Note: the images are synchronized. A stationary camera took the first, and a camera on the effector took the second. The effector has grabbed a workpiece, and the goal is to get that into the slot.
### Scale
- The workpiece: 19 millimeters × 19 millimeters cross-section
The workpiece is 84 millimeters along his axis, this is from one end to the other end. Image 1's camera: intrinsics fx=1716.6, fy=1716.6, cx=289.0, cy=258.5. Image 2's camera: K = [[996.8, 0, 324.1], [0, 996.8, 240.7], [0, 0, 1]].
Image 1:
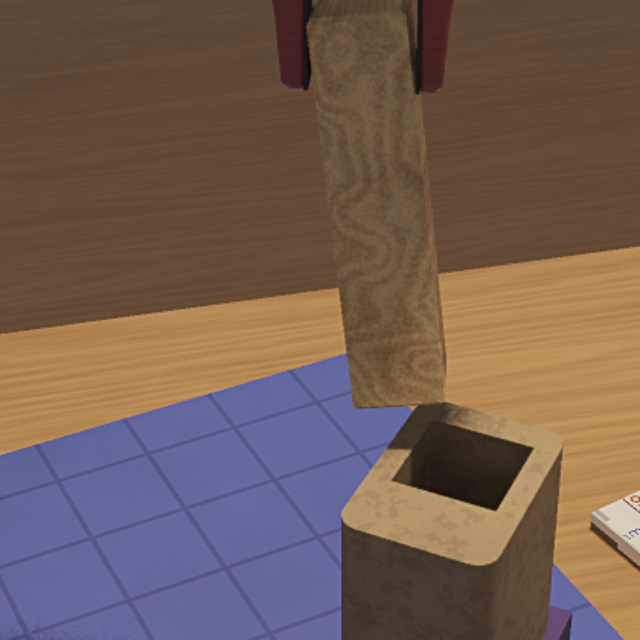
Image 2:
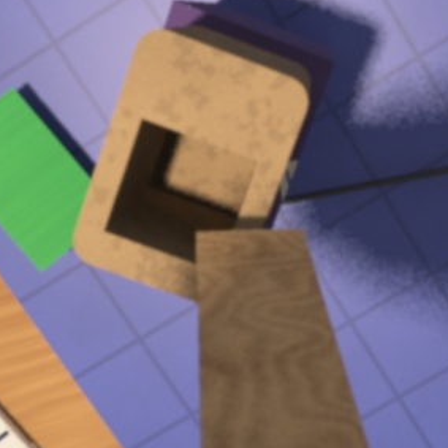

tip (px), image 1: (401, 387)
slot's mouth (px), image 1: (463, 464)
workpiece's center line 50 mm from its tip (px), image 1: (377, 167)
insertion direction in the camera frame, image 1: [0.02, 0.85, 0.52]
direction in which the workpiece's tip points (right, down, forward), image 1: [0.12, 0.92, 0.38]
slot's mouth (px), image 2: (180, 196)
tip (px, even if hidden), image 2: (250, 276)
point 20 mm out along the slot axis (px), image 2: (164, 218)
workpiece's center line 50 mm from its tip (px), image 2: (271, 420)
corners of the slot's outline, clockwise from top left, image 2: (141, 118), (258, 161), (217, 272), (103, 231)
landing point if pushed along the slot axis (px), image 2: (253, 264)
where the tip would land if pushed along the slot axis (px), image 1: (400, 422)
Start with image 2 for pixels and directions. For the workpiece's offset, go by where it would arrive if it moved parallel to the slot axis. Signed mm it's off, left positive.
-14 mm
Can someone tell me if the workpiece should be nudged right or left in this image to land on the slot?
It should be nudged left.
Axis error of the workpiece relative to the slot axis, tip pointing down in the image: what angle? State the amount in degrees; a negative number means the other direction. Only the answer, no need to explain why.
-8
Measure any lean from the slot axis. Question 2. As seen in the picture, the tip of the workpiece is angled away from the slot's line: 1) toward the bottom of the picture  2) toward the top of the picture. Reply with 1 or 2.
2
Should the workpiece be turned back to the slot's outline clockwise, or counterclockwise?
clockwise
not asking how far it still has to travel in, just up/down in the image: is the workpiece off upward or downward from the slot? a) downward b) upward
a
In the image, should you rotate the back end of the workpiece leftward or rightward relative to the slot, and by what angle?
Leftward, 7°
